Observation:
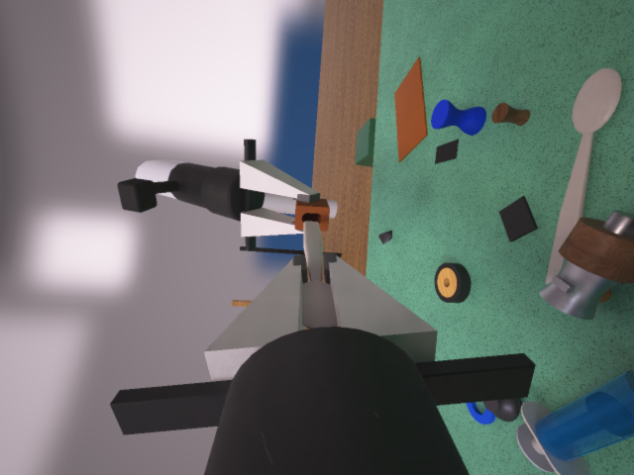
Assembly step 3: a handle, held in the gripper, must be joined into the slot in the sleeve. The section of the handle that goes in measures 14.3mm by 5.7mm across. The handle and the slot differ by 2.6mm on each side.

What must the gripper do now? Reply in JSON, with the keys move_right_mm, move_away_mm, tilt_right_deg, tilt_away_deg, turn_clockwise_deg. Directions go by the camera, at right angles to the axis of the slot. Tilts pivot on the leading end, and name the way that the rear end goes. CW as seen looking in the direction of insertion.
{"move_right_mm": 1.2, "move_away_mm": -1.3, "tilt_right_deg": 0, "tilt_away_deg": 0, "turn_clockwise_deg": 0}
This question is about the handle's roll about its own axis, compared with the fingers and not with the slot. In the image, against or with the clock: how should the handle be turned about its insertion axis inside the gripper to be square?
against the clock
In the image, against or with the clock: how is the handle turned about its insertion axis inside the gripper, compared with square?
with the clock
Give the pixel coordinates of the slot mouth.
(312, 218)
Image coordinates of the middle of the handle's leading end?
(311, 223)
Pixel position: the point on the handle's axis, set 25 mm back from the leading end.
(311, 231)
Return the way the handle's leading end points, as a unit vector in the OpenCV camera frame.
[-0.04, -0.34, 0.94]
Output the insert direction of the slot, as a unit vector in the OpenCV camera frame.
[-0.04, -0.35, 0.94]
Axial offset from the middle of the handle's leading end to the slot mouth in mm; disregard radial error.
Unclear at this size: probably 0 to 20 mm. A closer look would help.
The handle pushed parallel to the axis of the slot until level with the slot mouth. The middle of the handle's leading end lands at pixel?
(310, 220)
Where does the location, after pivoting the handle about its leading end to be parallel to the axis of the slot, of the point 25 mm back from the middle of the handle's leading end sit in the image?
(311, 232)
